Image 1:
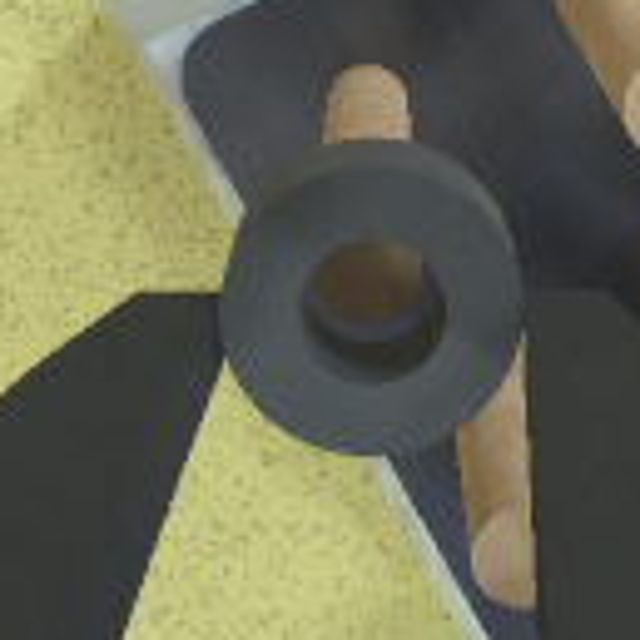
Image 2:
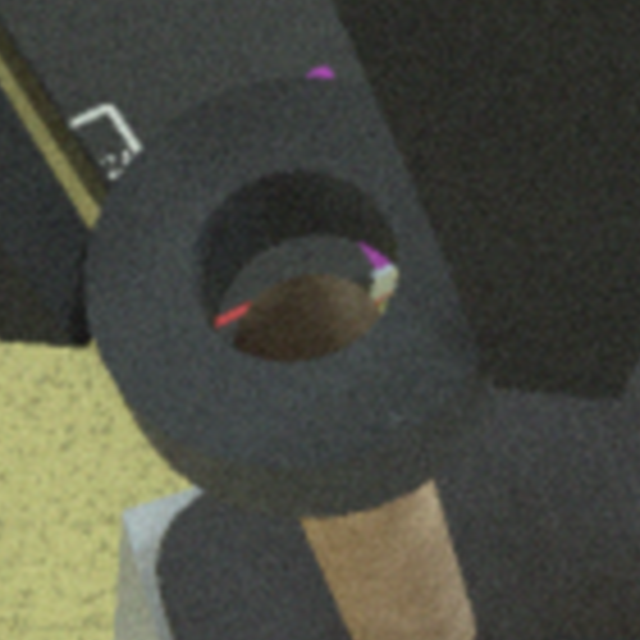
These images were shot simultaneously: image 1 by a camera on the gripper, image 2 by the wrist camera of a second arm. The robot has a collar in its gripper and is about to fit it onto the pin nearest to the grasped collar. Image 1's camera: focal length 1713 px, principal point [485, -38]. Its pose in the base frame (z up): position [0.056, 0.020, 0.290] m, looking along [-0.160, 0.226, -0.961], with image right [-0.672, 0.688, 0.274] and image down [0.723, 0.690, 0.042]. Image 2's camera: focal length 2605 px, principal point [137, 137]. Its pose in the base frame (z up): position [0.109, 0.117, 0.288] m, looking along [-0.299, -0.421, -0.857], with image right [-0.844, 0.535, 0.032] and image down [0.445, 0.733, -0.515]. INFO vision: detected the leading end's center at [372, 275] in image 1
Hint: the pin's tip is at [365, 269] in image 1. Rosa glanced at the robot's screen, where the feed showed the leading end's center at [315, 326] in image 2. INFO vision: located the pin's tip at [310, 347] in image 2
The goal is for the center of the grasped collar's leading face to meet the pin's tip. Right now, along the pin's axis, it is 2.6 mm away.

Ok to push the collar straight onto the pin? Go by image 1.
Yes. It's lined up and straight, so slide it straight on.
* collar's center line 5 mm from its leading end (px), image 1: [372, 295]
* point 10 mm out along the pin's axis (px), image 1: [365, 310]
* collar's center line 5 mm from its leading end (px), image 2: [303, 293]
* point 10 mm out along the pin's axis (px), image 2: [286, 280]
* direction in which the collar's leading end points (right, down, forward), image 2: [0.20, 0.45, 0.87]
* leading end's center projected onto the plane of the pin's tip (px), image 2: [320, 342]
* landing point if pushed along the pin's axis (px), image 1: [372, 265]
